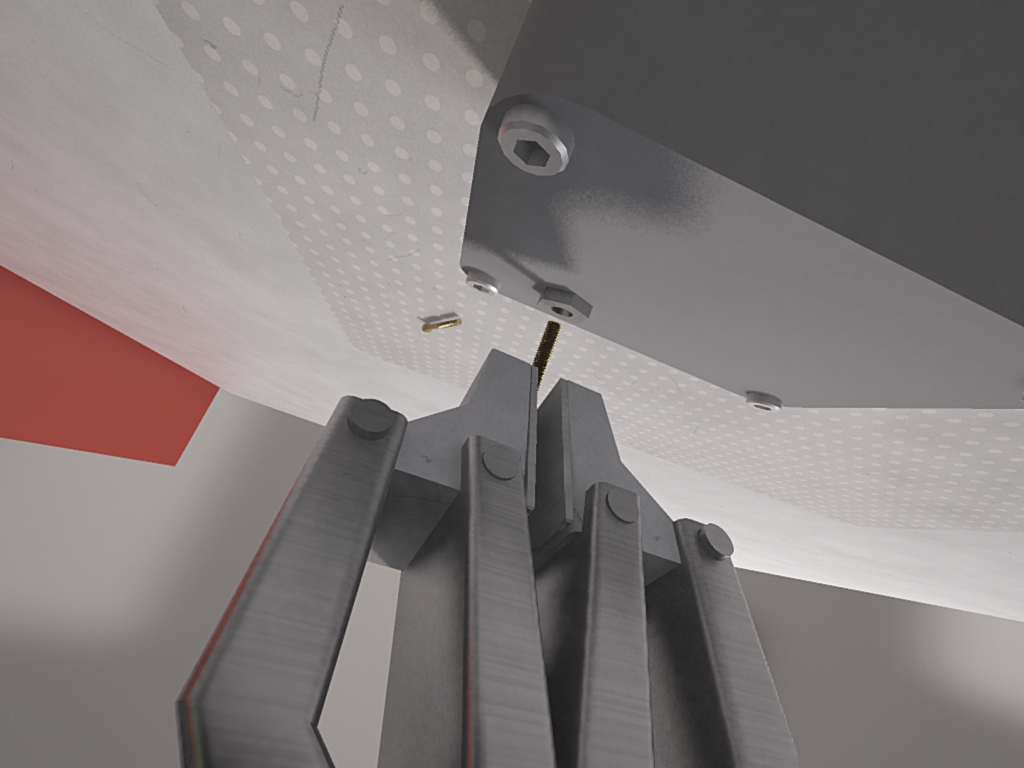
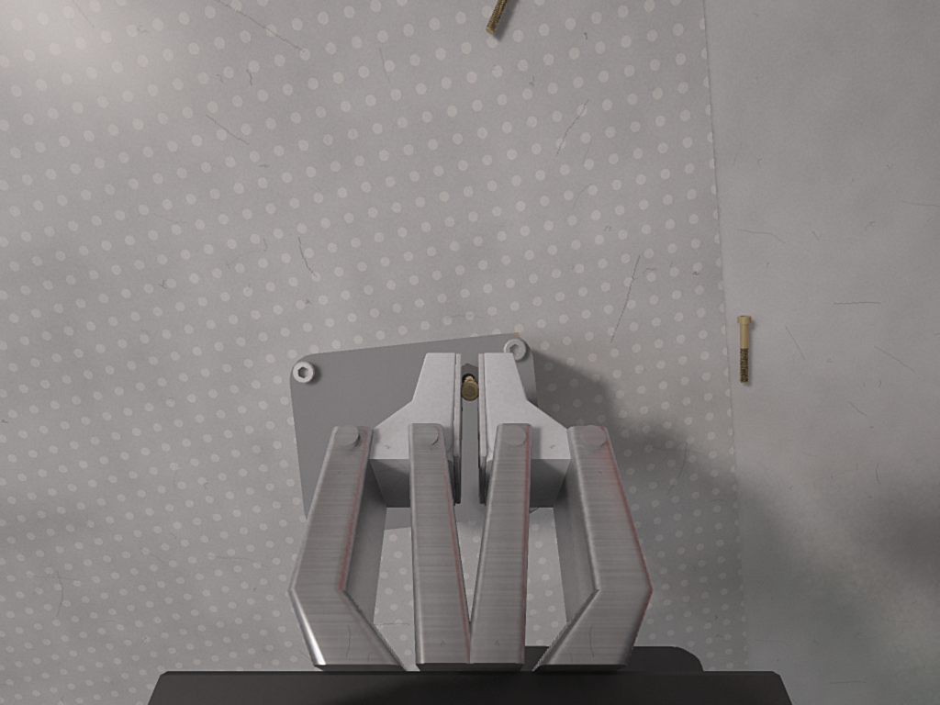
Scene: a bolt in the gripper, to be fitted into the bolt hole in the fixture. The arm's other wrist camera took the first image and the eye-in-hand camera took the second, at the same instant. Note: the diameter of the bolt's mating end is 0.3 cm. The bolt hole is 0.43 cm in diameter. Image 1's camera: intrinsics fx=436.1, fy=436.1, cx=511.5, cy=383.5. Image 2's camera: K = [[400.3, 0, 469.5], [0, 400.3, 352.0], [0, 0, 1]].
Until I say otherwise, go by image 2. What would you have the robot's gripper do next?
It's lined up and straight, so push it straight in.
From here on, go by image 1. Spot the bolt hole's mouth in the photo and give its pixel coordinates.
(561, 311)
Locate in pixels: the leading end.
(555, 323)
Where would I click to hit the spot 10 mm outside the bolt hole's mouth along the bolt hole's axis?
(543, 362)
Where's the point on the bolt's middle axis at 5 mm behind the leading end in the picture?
(545, 348)
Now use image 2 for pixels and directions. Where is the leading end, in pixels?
(470, 381)
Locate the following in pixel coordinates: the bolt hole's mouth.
(468, 380)
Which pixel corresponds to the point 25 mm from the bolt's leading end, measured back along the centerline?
(470, 390)
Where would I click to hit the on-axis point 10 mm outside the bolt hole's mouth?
(468, 383)
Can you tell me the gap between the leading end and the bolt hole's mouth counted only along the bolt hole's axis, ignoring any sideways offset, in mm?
2.6 mm
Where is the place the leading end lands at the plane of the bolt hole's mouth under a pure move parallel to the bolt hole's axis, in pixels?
(470, 380)
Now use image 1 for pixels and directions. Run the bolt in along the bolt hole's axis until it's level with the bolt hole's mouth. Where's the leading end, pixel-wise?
(559, 310)
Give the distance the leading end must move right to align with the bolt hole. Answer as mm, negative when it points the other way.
0.4
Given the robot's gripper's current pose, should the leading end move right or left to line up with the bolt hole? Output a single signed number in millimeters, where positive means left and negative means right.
-0.4
